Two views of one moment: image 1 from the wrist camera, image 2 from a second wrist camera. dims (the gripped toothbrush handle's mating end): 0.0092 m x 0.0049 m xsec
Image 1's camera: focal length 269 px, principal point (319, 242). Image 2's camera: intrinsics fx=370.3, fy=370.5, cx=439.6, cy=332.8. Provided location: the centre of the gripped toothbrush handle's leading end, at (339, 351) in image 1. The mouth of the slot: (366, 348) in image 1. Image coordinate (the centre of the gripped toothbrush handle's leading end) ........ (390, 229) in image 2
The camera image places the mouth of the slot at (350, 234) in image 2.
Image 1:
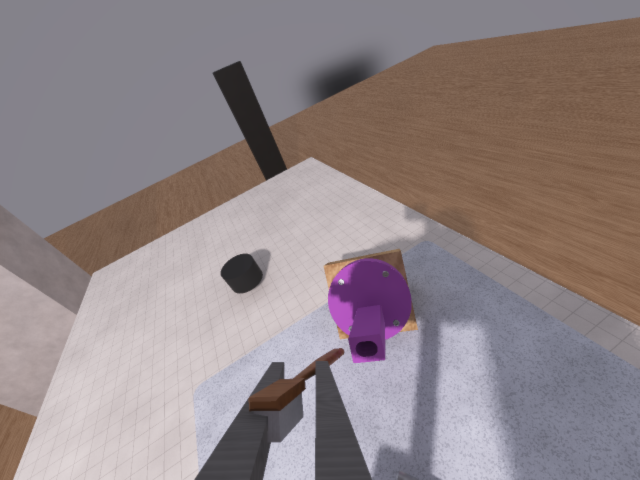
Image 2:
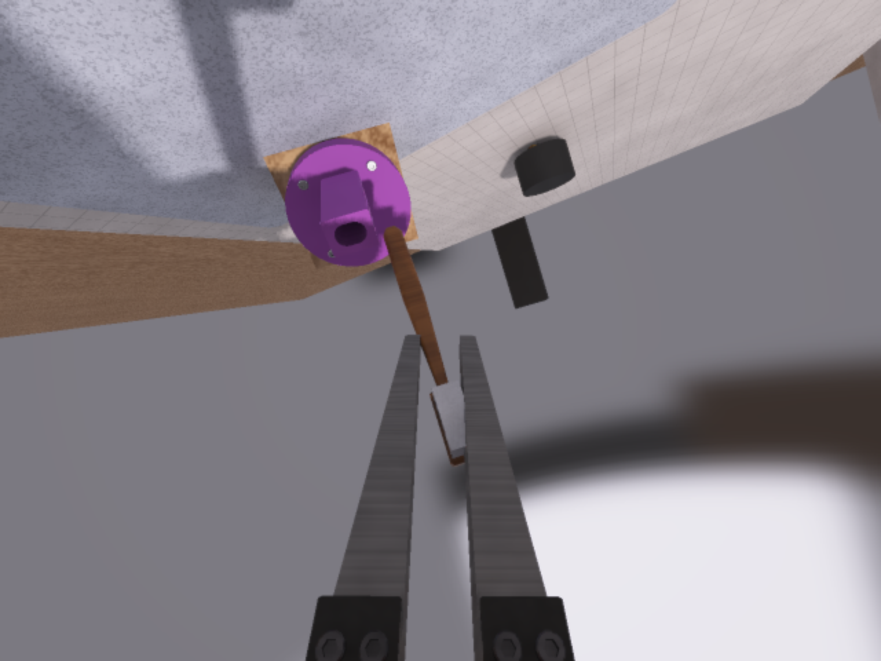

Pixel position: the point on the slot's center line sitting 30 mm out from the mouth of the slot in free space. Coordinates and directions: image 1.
(363, 372)
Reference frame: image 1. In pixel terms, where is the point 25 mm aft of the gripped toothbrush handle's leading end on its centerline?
(330, 357)
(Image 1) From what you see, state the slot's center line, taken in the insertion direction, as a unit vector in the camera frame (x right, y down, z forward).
[0.23, -0.07, 0.97]
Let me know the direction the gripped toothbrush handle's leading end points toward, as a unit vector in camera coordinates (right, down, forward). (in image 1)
[0.28, 0.23, 0.93]
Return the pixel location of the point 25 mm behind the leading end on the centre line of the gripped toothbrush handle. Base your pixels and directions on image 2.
(403, 266)
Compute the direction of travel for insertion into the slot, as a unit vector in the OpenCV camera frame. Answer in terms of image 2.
[-0.24, -0.60, 0.76]
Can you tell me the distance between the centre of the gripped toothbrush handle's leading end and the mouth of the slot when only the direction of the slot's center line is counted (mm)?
3.0
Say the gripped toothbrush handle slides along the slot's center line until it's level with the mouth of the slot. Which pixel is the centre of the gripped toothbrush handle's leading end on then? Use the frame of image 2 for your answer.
(390, 226)
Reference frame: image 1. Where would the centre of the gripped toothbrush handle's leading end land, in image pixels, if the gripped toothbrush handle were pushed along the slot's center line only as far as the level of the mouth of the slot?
(339, 349)
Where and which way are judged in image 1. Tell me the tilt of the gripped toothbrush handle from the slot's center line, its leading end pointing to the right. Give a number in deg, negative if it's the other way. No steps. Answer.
+7
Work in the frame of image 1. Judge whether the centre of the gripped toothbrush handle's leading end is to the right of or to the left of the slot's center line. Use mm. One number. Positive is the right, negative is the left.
-18.0
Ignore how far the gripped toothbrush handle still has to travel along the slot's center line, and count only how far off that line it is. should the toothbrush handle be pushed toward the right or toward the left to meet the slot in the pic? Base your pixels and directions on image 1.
toward the right
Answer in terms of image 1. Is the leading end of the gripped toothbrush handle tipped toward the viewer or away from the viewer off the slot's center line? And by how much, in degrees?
16° away
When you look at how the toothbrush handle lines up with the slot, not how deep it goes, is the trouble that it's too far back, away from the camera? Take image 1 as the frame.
Yes
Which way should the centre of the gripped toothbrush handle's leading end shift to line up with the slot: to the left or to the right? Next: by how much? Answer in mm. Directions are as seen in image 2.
19.0 mm left
